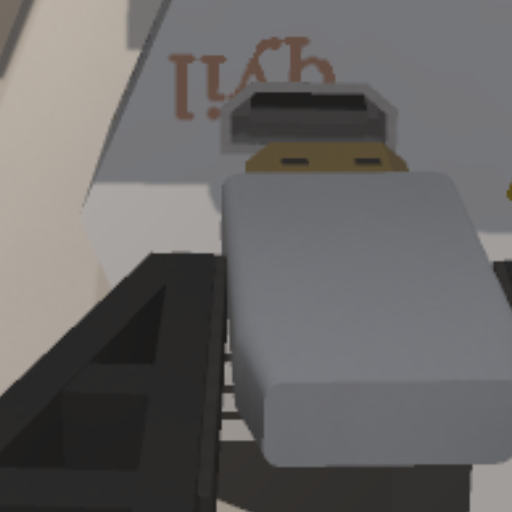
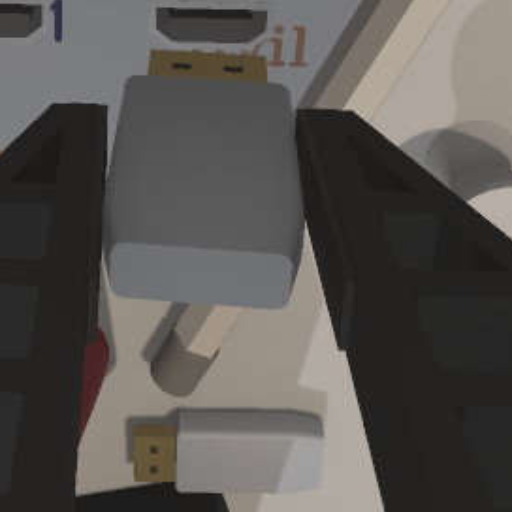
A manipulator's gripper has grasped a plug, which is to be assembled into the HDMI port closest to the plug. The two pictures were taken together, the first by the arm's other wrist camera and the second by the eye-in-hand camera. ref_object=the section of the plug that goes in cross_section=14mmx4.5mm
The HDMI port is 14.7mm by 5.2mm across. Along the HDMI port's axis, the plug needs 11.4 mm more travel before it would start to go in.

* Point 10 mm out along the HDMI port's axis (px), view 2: (214, 66)
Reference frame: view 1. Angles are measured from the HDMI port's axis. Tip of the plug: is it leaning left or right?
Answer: Left.
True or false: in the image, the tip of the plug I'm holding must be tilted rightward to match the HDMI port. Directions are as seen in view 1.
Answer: True
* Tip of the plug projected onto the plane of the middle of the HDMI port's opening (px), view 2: (203, 21)
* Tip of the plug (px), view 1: (325, 165)
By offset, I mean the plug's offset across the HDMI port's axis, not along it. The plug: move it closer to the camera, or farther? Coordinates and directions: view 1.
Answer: Closer
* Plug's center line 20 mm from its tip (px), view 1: (353, 274)
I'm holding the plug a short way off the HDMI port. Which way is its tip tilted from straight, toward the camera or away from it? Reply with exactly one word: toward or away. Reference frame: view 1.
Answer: toward
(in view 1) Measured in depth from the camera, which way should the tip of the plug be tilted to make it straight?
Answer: Away from the camera
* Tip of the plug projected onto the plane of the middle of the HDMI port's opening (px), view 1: (319, 125)
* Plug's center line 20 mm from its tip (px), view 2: (204, 156)
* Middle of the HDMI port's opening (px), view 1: (309, 119)
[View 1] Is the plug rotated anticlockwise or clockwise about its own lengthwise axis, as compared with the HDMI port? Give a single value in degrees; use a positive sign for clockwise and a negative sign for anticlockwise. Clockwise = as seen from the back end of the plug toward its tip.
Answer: 0
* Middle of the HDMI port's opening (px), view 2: (211, 25)
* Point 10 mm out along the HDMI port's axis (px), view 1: (312, 152)
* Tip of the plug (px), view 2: (207, 67)
